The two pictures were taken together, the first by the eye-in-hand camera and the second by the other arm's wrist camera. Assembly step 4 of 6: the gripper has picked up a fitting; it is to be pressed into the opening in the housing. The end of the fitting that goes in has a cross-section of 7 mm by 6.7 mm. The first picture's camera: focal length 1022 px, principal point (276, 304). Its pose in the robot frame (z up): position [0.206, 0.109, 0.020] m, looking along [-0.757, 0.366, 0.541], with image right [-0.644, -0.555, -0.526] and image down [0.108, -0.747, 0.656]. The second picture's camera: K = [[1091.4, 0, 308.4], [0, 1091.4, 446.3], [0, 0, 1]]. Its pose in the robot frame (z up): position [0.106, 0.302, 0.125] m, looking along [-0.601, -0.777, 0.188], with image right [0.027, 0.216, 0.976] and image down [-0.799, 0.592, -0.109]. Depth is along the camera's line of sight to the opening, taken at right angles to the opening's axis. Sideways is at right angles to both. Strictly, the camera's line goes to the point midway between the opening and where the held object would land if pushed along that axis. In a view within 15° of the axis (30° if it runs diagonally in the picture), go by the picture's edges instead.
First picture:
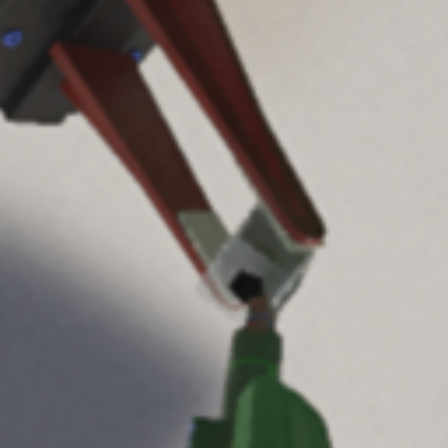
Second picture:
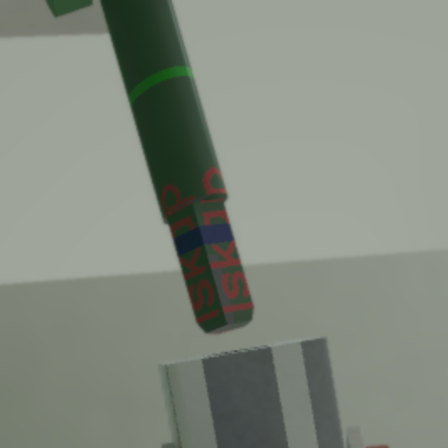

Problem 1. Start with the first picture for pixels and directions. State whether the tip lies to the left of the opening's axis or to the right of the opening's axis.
Right
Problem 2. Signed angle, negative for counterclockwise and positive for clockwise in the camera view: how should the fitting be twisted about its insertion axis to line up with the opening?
26.6°
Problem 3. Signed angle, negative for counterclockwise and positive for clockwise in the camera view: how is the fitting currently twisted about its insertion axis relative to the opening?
-26.6°
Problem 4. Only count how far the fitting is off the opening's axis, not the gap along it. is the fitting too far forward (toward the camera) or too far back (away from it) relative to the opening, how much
too far back, 1 mm
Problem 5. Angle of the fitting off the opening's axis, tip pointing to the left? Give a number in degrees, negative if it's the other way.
9.4
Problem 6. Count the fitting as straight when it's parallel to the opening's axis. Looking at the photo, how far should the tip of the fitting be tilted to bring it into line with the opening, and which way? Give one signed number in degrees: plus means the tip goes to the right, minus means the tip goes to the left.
9.4°
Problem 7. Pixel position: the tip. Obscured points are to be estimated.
(261, 306)
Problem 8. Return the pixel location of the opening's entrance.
(247, 287)
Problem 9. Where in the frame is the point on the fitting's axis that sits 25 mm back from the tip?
(254, 364)
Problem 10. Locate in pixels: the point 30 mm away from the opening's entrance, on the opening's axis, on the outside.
(210, 352)
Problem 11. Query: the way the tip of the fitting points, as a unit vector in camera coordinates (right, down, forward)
[0.04, -0.46, 0.89]
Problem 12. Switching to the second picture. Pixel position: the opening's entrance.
(237, 350)
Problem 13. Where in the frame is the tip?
(229, 328)
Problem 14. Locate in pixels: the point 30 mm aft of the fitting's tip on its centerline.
(159, 85)
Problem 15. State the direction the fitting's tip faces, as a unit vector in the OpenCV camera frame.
[0.28, 0.96, -0.02]
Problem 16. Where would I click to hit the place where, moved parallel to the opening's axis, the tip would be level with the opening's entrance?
(233, 350)
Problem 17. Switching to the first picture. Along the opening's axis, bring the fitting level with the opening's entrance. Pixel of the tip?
(264, 301)
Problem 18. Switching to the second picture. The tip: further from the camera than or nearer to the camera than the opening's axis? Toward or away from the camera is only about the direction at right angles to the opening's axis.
Further
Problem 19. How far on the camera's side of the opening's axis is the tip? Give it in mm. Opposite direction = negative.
-5
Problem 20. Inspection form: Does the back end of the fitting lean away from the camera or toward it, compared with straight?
The back end leans 8.1° away from the camera.
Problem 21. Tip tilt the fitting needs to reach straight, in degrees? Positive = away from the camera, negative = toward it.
+8.1°
